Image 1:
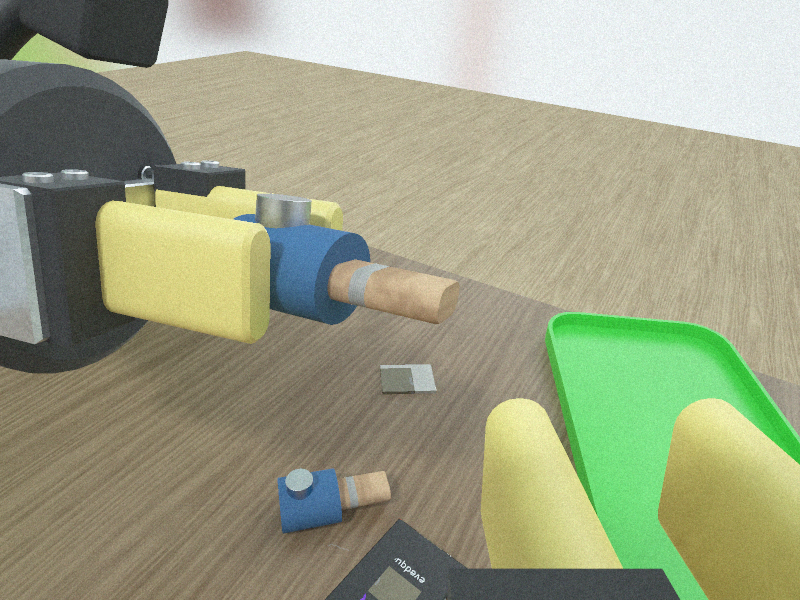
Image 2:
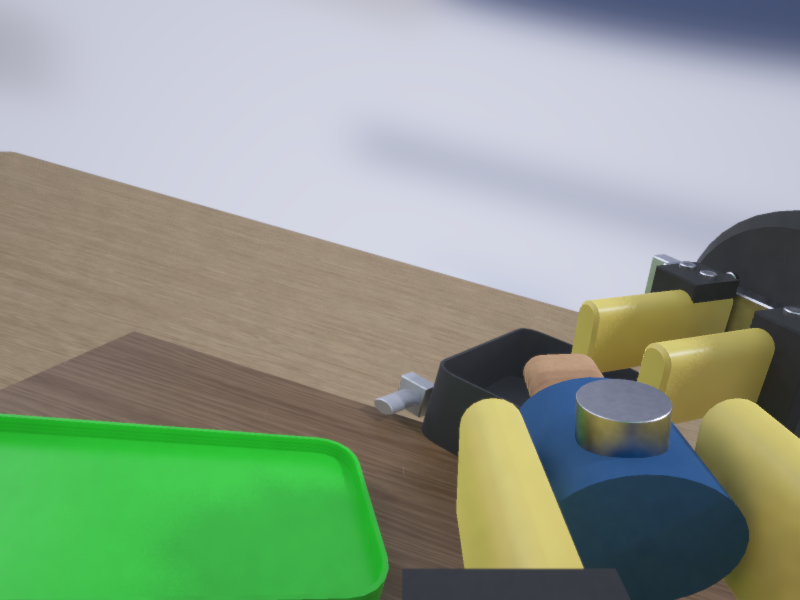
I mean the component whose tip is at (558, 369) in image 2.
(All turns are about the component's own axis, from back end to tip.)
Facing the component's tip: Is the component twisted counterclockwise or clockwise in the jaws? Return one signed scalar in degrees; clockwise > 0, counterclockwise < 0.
+5
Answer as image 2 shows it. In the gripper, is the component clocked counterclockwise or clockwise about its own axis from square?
Counterclockwise
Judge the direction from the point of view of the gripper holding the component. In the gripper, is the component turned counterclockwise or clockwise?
Counterclockwise
